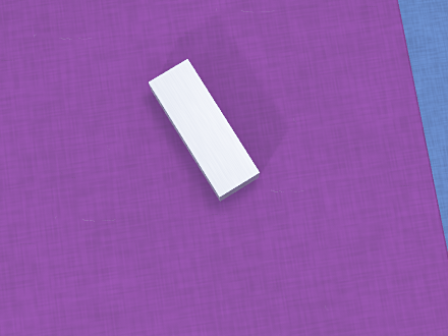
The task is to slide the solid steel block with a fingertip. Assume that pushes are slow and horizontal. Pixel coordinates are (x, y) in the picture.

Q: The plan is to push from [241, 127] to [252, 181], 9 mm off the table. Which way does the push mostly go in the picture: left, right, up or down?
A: down

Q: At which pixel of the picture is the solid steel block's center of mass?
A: [203, 130]

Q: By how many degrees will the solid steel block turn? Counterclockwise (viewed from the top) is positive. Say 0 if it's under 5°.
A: -9
